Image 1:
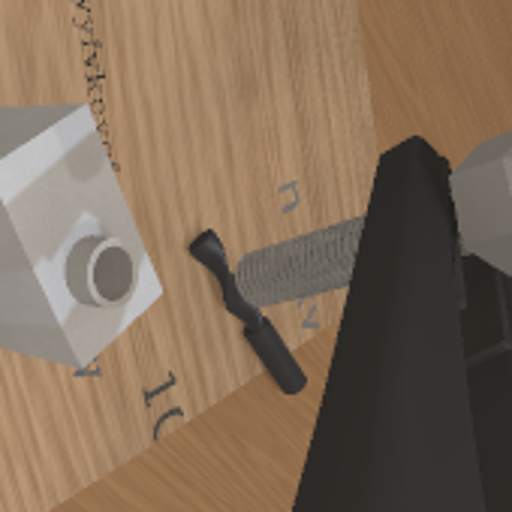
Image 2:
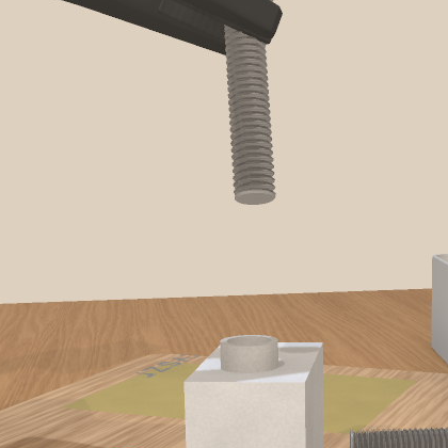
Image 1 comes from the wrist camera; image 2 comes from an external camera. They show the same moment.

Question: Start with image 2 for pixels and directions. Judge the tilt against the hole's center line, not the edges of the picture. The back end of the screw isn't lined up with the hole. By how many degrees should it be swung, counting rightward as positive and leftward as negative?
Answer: +2°
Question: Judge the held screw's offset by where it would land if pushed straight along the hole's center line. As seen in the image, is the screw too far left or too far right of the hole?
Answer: Too far right
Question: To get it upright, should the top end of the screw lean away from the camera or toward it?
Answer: toward
